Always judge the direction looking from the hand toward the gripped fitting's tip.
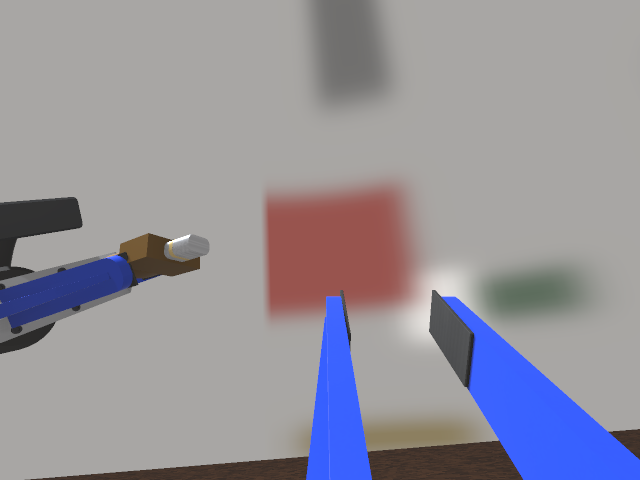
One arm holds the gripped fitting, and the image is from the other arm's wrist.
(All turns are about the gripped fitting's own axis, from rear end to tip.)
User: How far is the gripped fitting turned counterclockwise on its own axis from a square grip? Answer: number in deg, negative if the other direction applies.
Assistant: 27
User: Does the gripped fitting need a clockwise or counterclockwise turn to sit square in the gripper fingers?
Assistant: Clockwise
